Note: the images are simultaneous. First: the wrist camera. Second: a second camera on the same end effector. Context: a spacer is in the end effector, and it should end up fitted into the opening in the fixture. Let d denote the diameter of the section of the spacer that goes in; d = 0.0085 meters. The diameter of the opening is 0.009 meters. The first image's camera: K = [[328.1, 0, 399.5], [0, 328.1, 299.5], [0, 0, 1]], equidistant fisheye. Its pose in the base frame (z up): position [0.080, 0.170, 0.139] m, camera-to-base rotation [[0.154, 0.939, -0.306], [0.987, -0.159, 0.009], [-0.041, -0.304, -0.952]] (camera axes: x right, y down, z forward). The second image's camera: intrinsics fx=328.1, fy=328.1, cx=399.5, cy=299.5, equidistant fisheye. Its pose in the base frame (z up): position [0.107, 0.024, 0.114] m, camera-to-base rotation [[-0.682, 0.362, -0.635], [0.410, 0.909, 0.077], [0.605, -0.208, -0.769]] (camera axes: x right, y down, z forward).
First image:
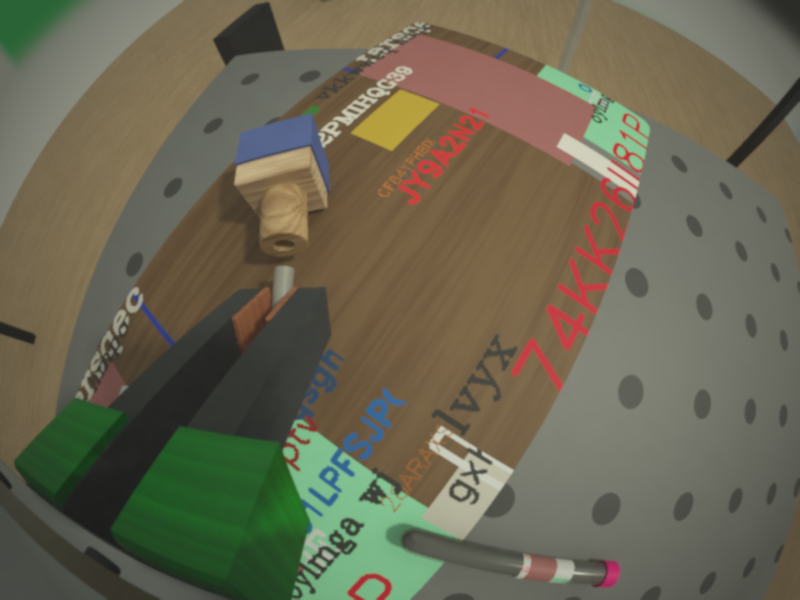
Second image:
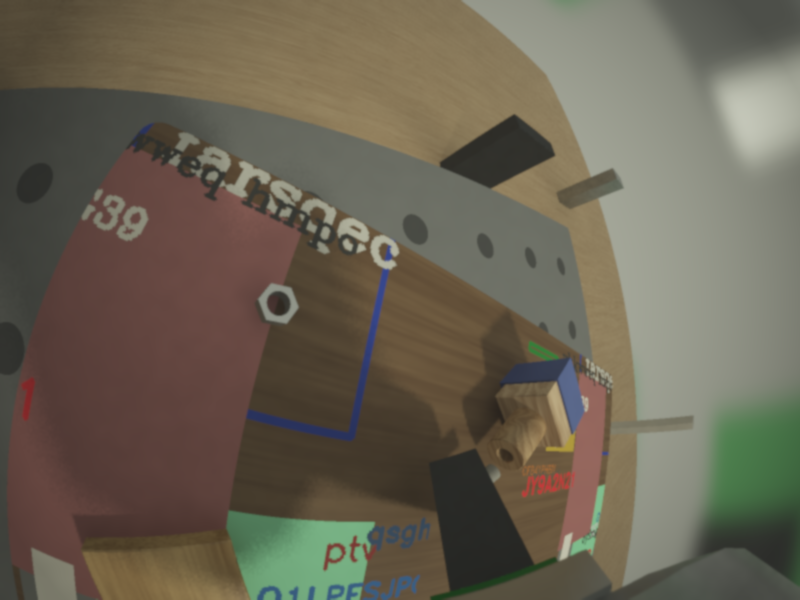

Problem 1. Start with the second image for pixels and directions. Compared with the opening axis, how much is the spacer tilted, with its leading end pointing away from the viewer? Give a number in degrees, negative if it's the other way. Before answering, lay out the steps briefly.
Leading end at (493, 471)
10 mm back along its center line: (479, 482)
If it were straight, that would be at (481, 485)
The difference has a component of 0.5 px toward the viewer
At about 1.06 px/mm, that's 0.5 / 1.06 = 0.5 mm
Its back end leans asin(0.5 / 10) = 3° that way, so its leading end points away from the viewer
=> 3
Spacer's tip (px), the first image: (284, 268)
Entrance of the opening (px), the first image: (283, 245)
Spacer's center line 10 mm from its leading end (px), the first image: (282, 292)
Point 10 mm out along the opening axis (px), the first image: (284, 266)
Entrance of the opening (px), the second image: (504, 455)
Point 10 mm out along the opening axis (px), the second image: (494, 469)
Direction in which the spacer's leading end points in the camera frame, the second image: [0.80, -0.24, 0.56]
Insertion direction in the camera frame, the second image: [0.68, -0.36, 0.64]
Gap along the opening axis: 11.2 mm
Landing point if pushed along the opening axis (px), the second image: (505, 456)
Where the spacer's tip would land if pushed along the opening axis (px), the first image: (284, 245)
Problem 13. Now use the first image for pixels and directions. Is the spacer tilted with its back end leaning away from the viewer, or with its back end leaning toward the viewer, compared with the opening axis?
Away
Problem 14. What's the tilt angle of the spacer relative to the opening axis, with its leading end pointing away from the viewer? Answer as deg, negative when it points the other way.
-9
